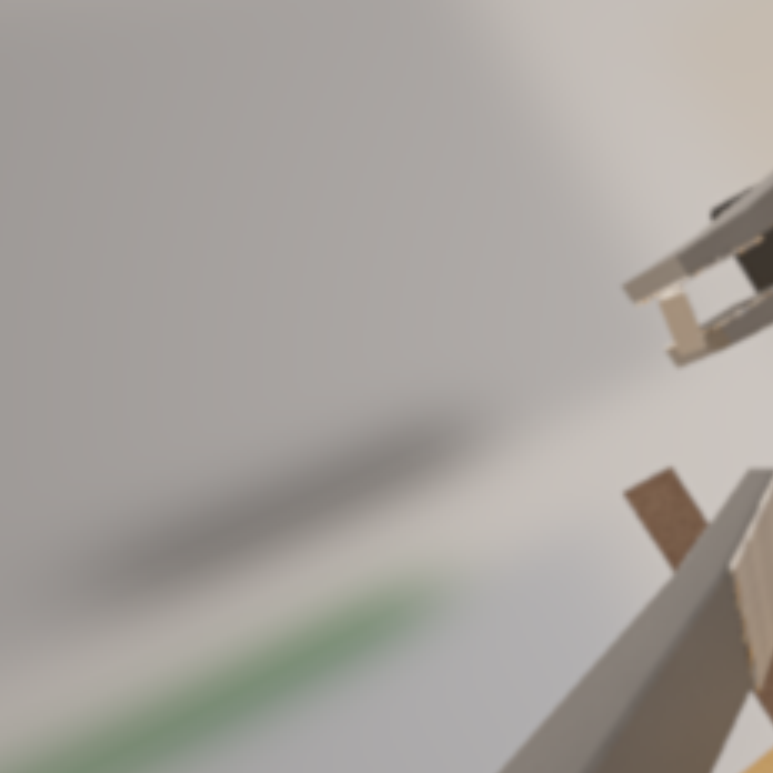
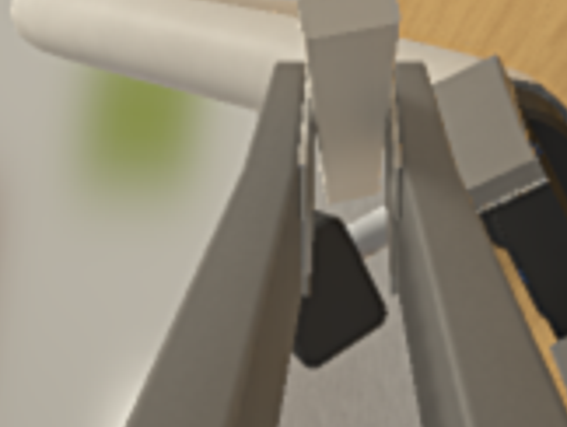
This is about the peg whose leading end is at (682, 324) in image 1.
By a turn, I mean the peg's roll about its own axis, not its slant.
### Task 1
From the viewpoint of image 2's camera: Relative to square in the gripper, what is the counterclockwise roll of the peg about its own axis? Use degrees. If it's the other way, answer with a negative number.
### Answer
11
